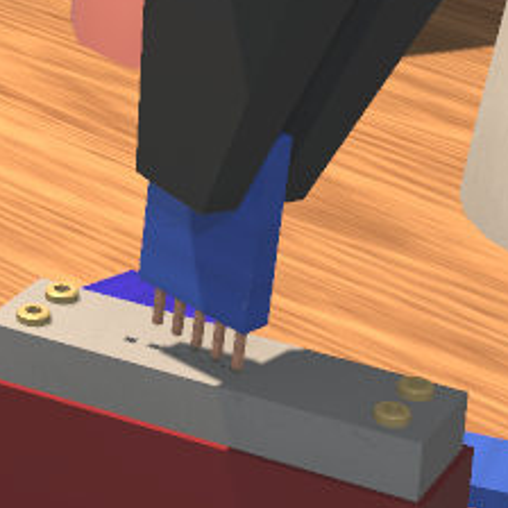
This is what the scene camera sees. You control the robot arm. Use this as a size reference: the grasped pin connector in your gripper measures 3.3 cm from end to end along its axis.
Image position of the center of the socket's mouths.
(178, 352)

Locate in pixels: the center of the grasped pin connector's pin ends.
(196, 344)

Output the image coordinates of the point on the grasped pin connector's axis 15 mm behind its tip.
(208, 243)

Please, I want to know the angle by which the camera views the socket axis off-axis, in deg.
64 deg

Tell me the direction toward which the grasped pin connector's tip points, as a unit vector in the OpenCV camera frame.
[-0.03, 0.92, 0.39]

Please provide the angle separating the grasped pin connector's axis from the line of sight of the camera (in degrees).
61 deg

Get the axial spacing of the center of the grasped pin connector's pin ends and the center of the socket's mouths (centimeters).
0.29 cm

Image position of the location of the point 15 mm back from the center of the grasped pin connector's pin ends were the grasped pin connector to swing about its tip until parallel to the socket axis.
(202, 240)

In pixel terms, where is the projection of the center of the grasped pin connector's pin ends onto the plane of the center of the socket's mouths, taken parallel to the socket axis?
(195, 364)

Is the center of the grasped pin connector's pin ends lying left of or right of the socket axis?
right

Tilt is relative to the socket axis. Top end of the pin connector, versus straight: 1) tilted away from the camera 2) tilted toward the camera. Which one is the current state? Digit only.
2

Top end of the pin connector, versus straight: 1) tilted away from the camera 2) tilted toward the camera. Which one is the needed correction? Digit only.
1

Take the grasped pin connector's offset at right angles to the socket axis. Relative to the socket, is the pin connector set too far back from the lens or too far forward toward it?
Too far forward toward the lens, 3.3 mm.

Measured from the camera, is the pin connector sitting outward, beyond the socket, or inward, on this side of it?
Inward

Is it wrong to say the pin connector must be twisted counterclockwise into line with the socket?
No

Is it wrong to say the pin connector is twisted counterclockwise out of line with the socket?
Yes

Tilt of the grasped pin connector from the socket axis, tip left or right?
left
